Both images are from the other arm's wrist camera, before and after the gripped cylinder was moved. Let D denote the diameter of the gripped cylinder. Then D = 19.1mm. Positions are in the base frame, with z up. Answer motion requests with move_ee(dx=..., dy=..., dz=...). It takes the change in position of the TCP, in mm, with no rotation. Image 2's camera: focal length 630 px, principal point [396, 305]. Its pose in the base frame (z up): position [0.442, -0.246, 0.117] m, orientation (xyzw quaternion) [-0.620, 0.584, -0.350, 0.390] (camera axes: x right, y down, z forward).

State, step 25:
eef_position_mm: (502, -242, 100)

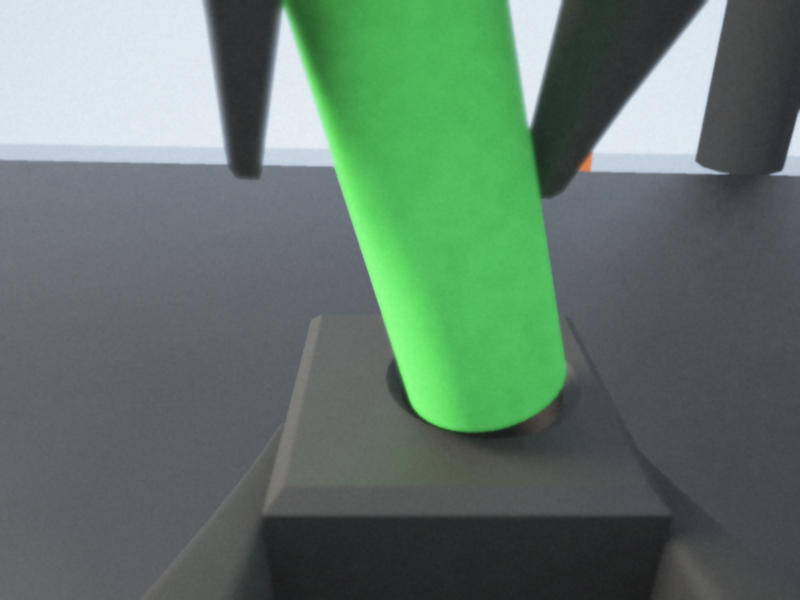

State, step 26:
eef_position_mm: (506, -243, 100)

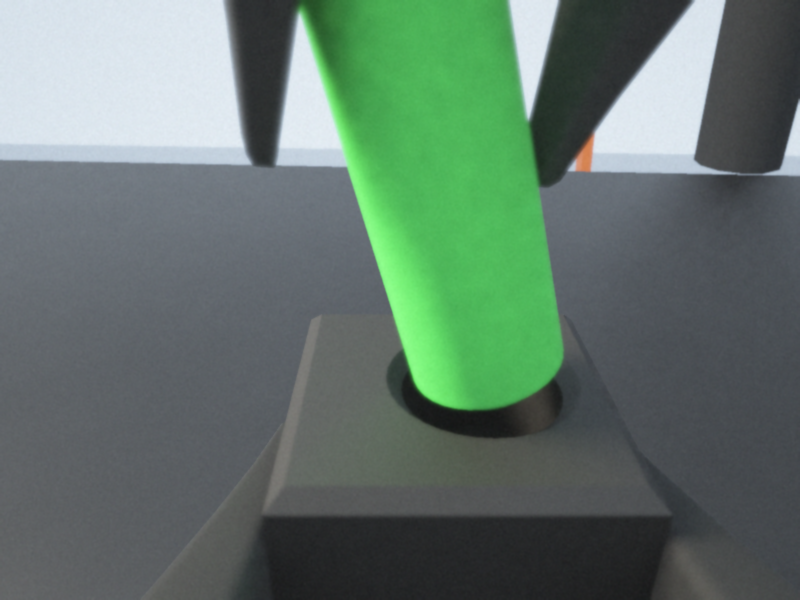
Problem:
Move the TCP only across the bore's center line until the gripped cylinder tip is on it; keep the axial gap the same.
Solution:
move_ee(dx=2, dy=1, dz=0)

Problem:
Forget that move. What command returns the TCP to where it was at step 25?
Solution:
move_ee(dx=-4, dy=1, dz=0)
